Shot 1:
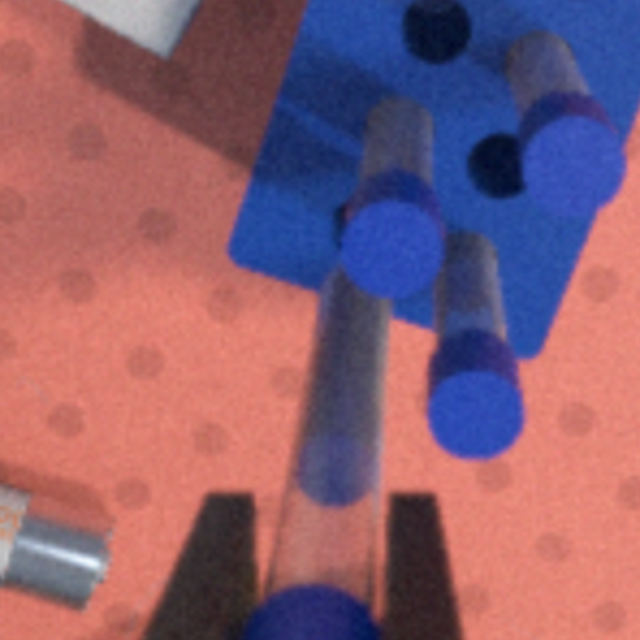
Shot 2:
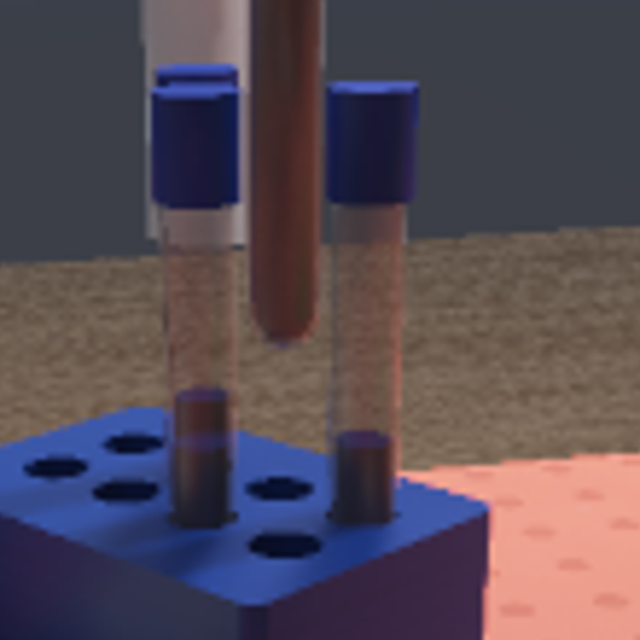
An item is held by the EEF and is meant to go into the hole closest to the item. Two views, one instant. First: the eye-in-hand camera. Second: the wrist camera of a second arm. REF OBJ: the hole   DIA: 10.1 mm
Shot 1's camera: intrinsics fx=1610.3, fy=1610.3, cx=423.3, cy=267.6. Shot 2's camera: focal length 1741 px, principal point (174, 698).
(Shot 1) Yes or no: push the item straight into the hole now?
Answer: Yes. It's lined up and straight, so guide it straight in.
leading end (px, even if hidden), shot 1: (356, 286)
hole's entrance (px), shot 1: (364, 229)
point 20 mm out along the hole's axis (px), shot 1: (359, 272)
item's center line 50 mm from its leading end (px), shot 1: (337, 447)
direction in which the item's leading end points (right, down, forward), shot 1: [0.00, -0.31, 0.95]
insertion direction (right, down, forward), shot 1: [0.00, -0.31, 0.95]
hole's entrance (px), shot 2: (284, 544)
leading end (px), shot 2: (283, 346)
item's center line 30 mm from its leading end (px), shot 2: (284, 94)
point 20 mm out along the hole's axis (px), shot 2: (285, 397)
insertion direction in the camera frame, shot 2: [0.02, 0.90, 0.44]
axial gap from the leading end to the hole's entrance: 26.5 mm
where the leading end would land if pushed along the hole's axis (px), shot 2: (282, 544)
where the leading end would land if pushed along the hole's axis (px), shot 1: (364, 227)
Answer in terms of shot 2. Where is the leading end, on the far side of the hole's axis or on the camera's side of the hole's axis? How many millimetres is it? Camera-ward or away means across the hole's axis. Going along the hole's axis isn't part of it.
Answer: far side, 0.1 mm
